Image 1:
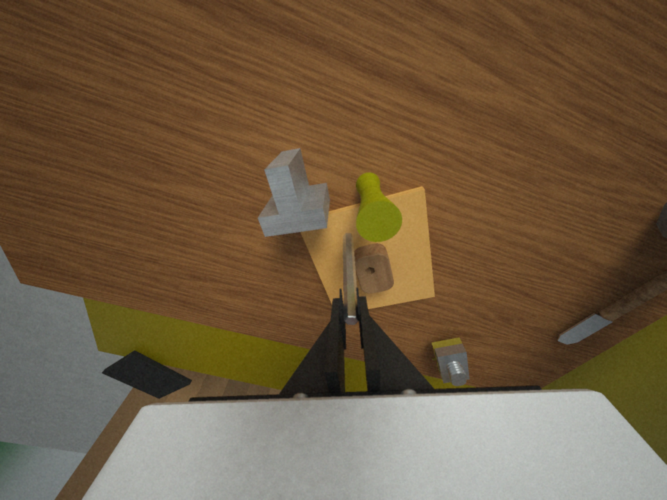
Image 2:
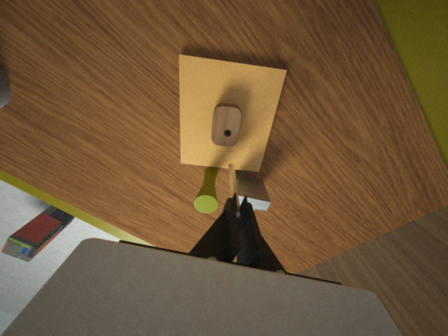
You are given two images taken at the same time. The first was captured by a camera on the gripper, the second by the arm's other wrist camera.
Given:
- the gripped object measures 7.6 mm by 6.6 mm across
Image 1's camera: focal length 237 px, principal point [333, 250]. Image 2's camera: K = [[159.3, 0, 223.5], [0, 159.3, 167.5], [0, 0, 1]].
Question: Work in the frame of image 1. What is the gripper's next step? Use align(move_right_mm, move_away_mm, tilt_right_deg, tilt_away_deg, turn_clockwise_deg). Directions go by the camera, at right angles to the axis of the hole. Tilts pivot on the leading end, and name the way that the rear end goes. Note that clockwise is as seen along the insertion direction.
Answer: align(14.3, 35.7, 0, -2, 12)
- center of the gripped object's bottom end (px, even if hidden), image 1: [347, 236]
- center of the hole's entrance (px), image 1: [370, 270]
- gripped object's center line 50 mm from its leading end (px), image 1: [349, 283]
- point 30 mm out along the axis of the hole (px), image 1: [374, 297]
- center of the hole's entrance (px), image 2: [227, 133]
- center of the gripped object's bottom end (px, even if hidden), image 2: [231, 165]
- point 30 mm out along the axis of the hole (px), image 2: [228, 144]
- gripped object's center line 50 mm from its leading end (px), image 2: [233, 192]
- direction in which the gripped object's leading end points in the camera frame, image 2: [-0.01, -0.47, 0.88]
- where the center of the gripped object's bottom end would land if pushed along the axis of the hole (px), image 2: [231, 165]
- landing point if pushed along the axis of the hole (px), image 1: [347, 236]
